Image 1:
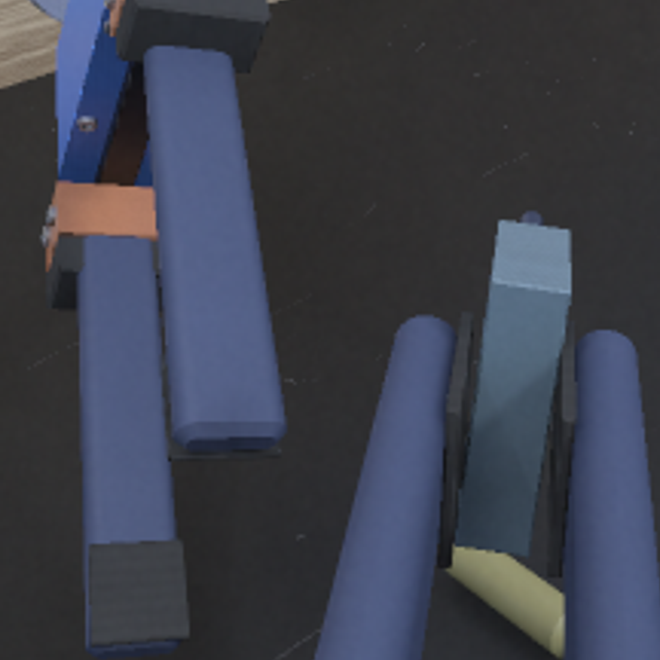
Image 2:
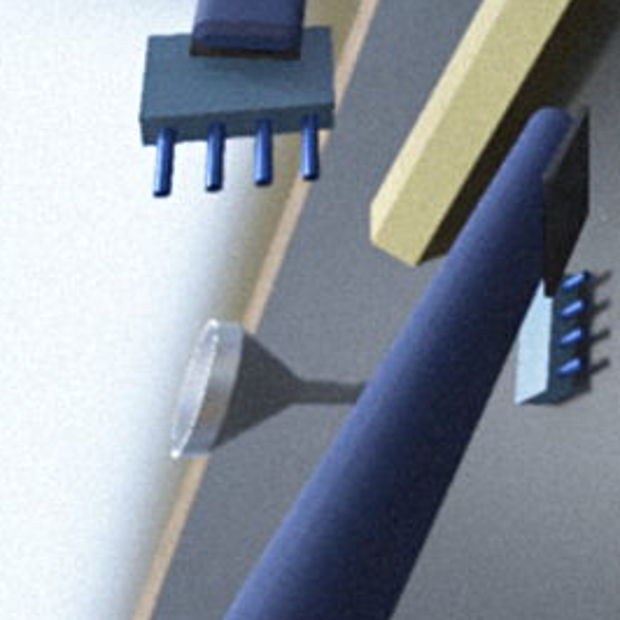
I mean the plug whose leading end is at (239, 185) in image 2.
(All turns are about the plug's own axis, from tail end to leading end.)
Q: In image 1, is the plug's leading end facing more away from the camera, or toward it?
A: Away
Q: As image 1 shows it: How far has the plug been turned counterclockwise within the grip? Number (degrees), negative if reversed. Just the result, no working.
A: -4
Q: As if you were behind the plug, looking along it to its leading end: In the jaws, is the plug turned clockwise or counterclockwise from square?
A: Clockwise
